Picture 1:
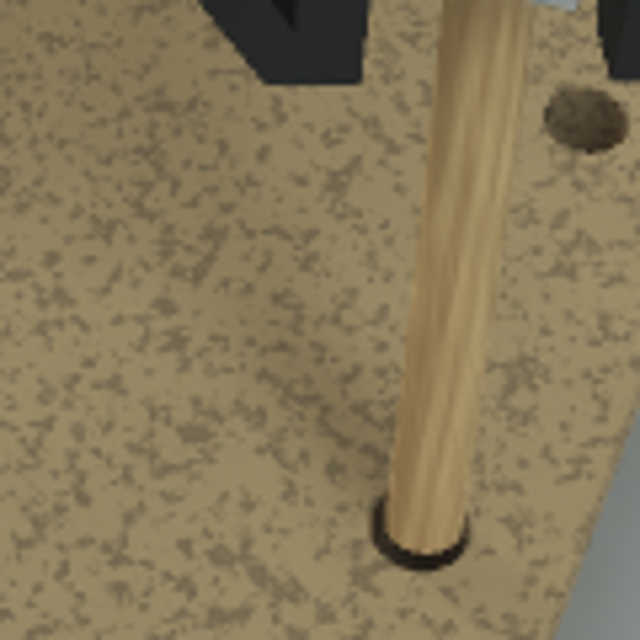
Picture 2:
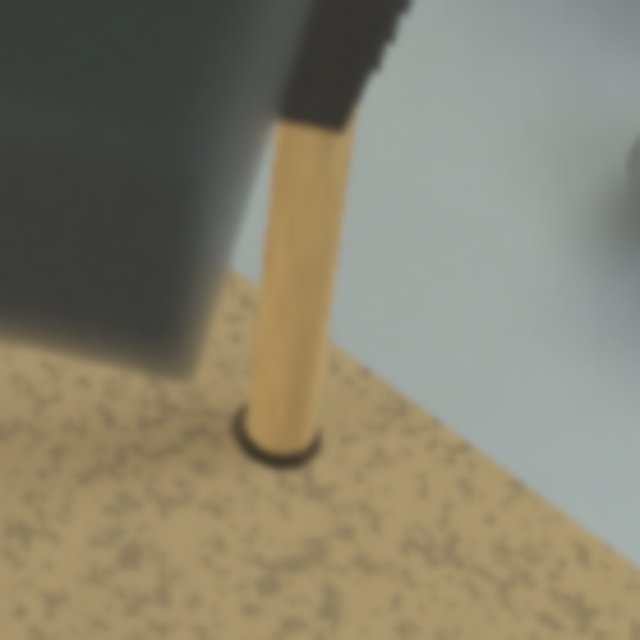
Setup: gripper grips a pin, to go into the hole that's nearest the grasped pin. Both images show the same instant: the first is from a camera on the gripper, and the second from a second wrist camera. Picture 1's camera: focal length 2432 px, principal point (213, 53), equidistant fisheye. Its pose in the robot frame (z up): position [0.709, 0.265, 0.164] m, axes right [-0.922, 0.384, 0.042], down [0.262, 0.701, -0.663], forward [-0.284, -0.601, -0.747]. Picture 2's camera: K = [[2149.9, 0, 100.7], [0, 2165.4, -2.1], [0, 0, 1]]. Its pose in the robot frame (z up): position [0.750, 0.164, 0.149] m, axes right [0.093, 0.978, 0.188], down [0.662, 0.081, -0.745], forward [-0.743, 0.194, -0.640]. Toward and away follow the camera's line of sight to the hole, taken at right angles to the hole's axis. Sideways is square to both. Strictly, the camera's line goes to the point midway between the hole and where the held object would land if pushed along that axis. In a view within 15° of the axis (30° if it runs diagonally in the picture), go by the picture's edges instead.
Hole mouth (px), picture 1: (419, 526)
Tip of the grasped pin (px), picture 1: (423, 523)
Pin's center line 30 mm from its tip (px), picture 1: (473, 136)
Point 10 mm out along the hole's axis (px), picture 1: (439, 435)
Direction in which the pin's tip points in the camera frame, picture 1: [-0.02, 0.78, 0.63]
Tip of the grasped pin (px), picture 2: (281, 425)
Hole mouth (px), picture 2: (276, 432)
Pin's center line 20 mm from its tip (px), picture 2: (307, 202)
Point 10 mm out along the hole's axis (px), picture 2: (315, 332)
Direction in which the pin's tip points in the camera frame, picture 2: [-0.02, 0.78, 0.63]
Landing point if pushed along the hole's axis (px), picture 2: (279, 430)
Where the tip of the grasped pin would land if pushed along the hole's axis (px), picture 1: (422, 528)
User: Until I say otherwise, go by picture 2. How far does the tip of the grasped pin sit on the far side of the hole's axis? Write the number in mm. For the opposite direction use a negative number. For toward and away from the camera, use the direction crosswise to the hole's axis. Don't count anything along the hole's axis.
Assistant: 0
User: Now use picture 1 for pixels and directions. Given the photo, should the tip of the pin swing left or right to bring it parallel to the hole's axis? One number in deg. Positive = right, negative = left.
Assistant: -3.2
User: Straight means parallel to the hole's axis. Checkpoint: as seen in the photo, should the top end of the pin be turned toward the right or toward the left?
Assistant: right
